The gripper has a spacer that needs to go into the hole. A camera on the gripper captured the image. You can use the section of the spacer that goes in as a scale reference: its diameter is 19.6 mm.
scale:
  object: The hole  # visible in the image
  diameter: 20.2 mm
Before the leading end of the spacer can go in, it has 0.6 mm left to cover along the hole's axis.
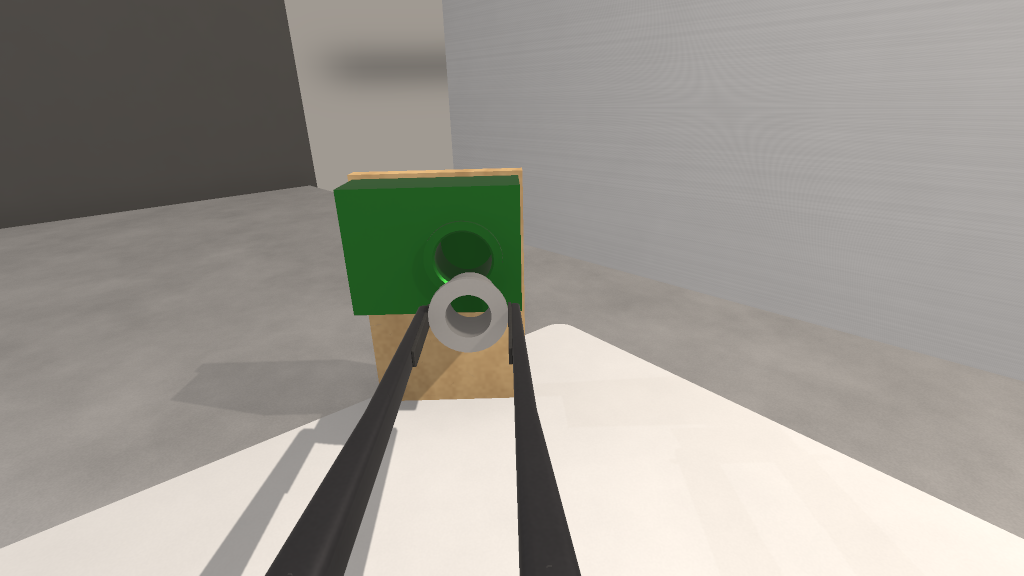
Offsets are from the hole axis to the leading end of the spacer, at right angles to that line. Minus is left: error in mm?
5.2 mm

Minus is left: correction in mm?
-5.2 mm

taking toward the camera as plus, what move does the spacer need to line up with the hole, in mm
+13.2 mm

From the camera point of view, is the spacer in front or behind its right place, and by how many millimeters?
Behind, 13.2 mm

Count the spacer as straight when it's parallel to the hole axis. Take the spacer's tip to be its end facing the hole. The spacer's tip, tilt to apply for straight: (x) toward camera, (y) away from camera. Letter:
x

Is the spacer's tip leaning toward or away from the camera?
It's leaning away from the camera.

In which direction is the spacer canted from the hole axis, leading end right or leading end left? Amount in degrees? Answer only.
1.2° left
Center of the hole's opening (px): [463, 260]
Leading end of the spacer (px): [470, 297]
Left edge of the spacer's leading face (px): [443, 292]
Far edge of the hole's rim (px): [457, 286]
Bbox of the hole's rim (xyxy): [434, 232, 491, 286]
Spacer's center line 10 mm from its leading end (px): [469, 308]
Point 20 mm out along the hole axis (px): [457, 281]
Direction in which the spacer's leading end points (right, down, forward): [-0.04, -0.34, 0.94]
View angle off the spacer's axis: 21.4°
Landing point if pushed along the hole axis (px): [470, 297]
